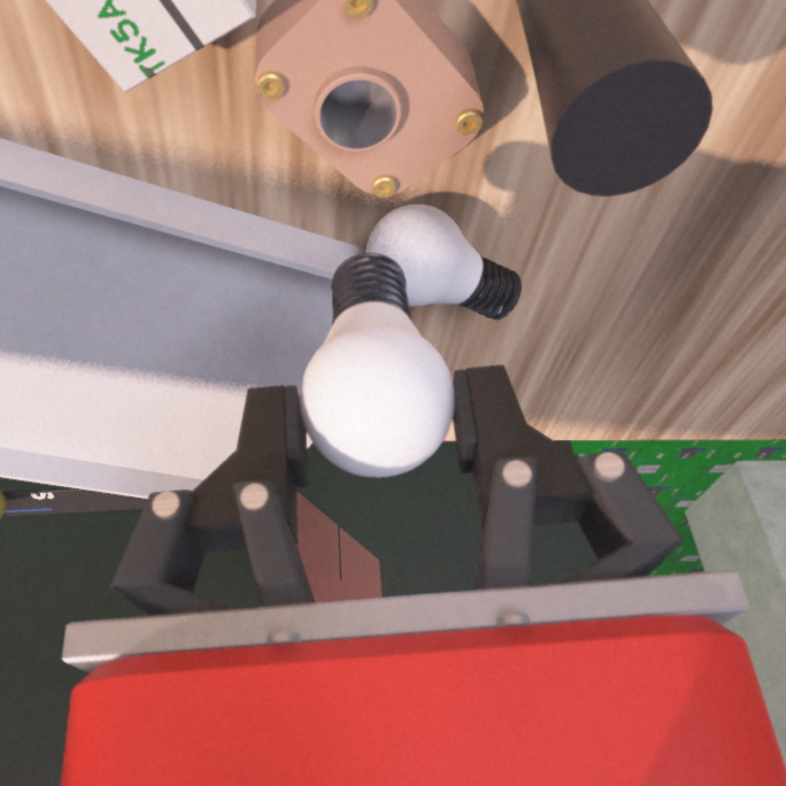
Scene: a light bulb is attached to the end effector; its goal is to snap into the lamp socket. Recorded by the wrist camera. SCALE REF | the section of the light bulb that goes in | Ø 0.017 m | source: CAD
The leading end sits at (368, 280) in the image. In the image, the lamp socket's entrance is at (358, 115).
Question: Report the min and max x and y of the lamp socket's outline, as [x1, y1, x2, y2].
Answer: [320, 80, 396, 148]

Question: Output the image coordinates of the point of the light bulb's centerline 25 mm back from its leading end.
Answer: (374, 360)

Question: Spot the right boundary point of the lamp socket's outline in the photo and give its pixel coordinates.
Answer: (396, 111)

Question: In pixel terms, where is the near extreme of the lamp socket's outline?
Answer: (355, 80)

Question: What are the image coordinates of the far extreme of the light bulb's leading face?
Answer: (370, 306)

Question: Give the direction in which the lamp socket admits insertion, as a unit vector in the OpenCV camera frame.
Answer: [-0.04, -0.83, 0.55]

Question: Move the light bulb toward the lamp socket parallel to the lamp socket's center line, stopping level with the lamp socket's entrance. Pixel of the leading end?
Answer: (359, 176)

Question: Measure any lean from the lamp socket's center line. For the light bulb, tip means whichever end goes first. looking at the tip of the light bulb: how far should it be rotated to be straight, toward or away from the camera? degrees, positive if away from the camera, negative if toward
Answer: -7.0°

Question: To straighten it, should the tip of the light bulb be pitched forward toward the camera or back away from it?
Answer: The tip should be pitched forward toward the camera.

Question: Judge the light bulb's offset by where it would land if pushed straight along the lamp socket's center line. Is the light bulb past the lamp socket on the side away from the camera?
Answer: Yes

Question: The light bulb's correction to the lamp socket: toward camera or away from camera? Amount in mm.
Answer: Toward camera, 17.0 mm.

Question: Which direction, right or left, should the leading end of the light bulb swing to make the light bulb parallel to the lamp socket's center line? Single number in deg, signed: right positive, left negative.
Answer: -0.5

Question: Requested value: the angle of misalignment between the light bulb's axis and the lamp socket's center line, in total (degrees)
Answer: 7.0
